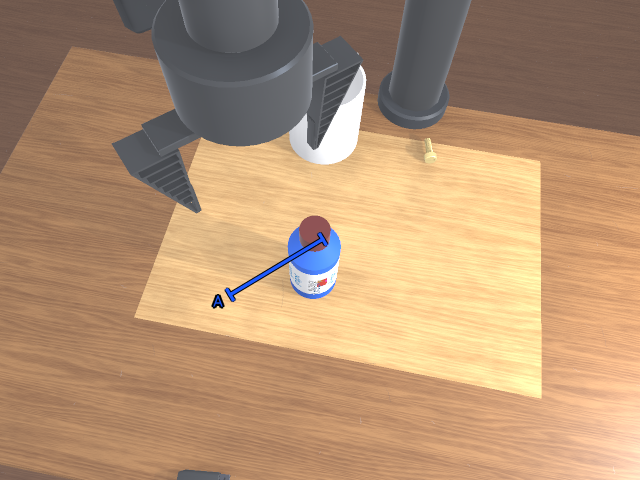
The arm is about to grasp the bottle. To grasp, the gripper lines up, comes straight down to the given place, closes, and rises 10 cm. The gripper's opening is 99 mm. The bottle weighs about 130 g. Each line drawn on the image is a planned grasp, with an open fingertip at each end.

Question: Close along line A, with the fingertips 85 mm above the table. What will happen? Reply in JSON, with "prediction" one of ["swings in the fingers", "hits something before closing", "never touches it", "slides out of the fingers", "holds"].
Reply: {"prediction": "hits something before closing"}
